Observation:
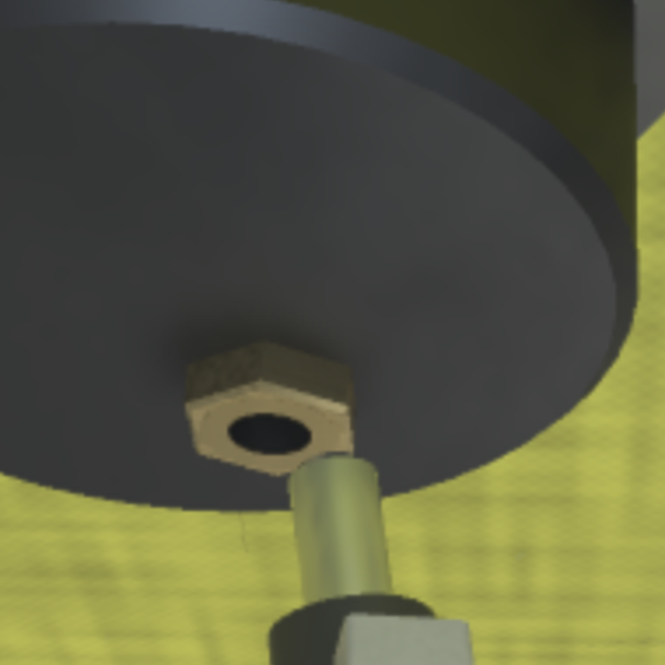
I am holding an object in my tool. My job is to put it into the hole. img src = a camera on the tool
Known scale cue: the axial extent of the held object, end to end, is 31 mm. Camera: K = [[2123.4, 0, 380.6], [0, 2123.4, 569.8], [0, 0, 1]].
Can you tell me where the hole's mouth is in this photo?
(269, 433)
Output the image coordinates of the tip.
(331, 466)
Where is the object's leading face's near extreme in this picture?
(332, 451)
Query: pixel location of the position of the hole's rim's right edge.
(312, 437)
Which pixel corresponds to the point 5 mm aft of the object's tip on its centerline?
(340, 538)
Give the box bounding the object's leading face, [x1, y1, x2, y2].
[300, 451, 361, 480]
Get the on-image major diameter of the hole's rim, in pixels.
85 px
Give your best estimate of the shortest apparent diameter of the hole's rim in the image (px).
42 px
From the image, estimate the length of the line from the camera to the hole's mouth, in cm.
14.3 cm
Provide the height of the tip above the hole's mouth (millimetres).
7.3 mm
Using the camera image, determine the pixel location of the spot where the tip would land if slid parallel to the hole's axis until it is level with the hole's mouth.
(337, 364)
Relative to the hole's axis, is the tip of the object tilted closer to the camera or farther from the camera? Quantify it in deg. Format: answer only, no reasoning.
closer, 1.1°
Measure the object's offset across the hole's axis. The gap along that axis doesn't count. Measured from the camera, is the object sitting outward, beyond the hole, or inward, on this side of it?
Inward
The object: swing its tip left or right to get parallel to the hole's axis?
right
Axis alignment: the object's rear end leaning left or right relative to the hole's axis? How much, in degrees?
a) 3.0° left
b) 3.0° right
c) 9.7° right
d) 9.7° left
c
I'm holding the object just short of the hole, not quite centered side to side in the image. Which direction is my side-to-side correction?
Leftward.
